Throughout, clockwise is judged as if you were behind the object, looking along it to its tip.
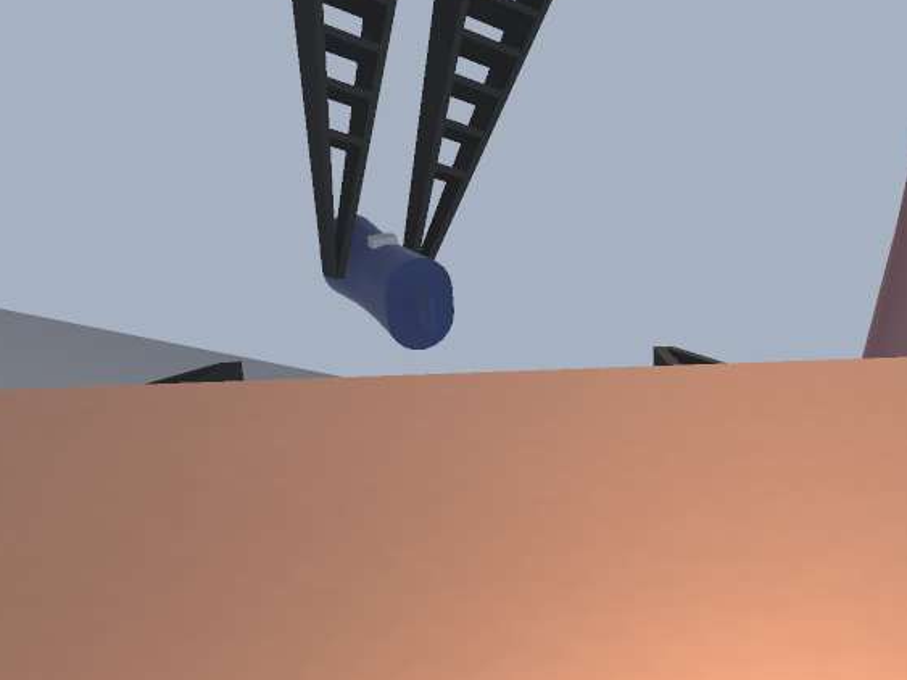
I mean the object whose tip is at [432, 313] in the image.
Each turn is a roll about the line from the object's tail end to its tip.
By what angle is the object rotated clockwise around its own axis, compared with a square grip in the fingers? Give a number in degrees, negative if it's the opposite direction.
23
